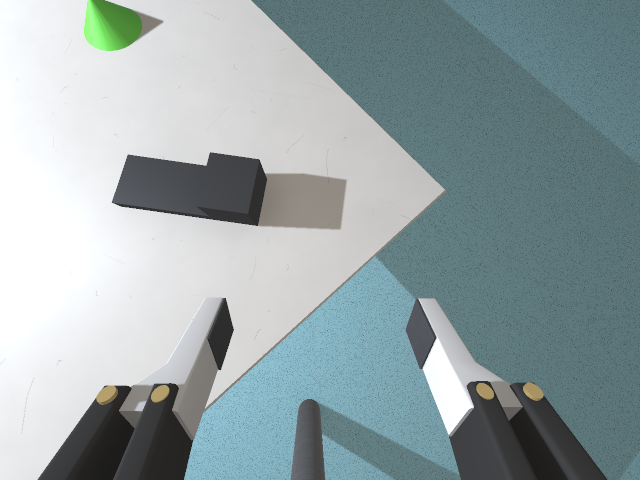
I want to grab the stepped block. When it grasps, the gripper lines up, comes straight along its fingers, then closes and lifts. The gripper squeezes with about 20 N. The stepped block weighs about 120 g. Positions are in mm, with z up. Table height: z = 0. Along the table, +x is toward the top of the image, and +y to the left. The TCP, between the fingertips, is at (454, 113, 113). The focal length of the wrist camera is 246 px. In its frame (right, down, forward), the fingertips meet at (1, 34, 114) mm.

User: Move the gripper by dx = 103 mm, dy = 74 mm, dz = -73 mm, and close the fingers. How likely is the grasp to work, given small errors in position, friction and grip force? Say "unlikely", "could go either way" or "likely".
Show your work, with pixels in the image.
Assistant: Open fingertips: (177, 176) and (278, 178)
Their height above the table: 40 mm
Way in: clear.
The fingers overlap it by 7 mm from their tips.
Width at the pads: 43 mm
Once gripped, the pads press on it about 10° from head-on.
Weight: about 120 g
Center of mass: (210, 189)
The pads can hold that.
Answer: likely
